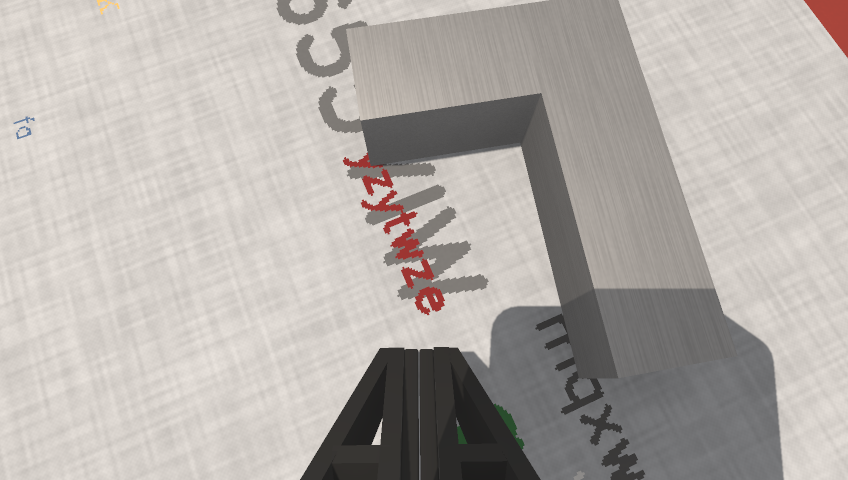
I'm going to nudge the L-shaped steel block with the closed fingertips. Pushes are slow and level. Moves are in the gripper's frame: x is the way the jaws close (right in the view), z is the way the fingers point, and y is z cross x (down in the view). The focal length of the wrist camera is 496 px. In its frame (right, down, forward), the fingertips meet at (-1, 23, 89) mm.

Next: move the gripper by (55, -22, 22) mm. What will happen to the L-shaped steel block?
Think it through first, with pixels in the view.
The push goes from (418, 365) to (697, 200).
In the view, it goes mostly right.
The center of mass is at (544, 152).
The push's line passes below the center of mass.
Pushing right, below the center of mass, turns it counterclockwise.
Answer: It slides, and turns counterclockwise by about 45° (seen from above).

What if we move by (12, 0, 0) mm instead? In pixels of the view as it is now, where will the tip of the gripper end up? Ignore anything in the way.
(485, 364)
